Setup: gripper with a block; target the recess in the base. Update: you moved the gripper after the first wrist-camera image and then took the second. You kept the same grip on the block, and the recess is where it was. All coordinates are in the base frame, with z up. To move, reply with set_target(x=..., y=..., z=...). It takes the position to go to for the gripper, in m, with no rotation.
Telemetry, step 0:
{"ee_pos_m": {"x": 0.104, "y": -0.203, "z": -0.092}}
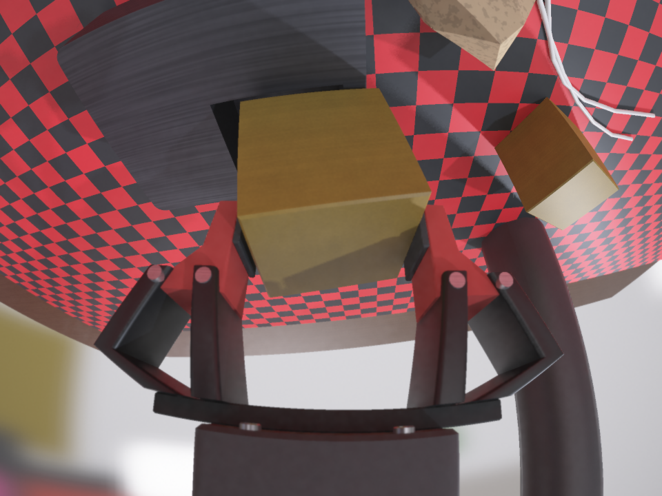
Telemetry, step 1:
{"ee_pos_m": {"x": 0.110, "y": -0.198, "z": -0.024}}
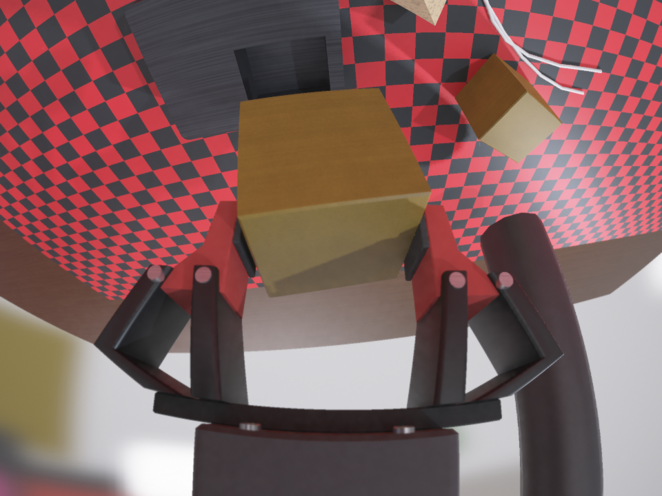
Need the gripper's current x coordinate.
0.110
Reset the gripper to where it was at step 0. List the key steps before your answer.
Now at {"x": 0.110, "y": -0.198, "z": -0.024}
Move by {"x": -0.006, "y": -0.005, "z": -0.068}
x: 0.110 - 0.006 = 0.104
y: -0.198 - 0.005 = -0.203
z: -0.024 - 0.068 = -0.092
Final answer: set_target(x=0.104, y=-0.203, z=-0.092)
